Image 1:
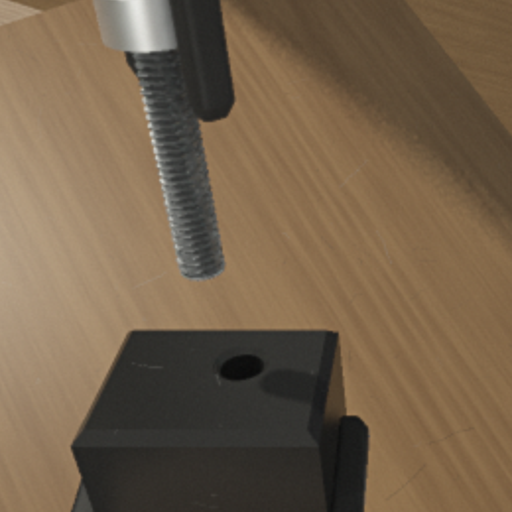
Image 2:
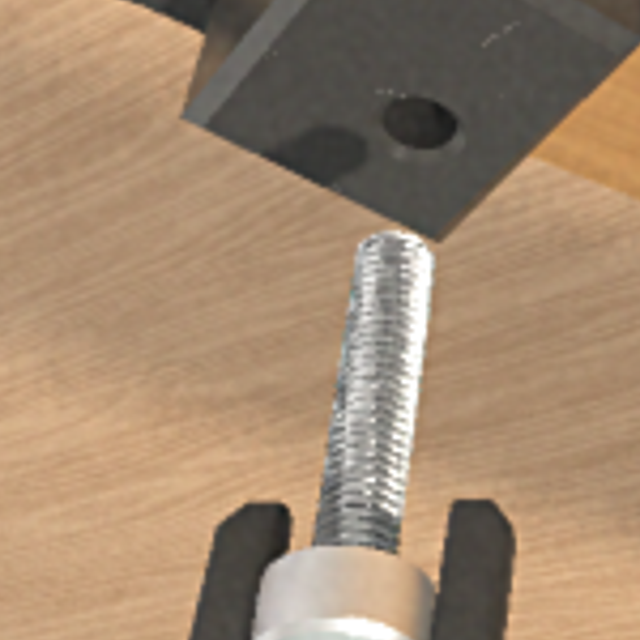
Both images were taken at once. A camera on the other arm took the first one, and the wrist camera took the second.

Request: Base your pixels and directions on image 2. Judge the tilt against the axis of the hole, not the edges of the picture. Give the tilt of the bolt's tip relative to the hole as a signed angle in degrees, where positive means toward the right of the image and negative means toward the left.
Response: -2.1°
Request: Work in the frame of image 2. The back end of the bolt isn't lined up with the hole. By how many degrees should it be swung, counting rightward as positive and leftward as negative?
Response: -2.1°
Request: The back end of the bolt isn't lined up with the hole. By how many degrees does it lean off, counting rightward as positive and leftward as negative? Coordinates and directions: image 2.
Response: +2.1°
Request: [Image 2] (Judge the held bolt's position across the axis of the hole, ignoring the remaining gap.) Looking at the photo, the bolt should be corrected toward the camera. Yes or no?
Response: No
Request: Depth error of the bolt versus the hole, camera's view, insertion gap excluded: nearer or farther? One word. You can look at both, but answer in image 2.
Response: nearer
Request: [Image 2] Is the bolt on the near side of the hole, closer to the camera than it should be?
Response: Yes
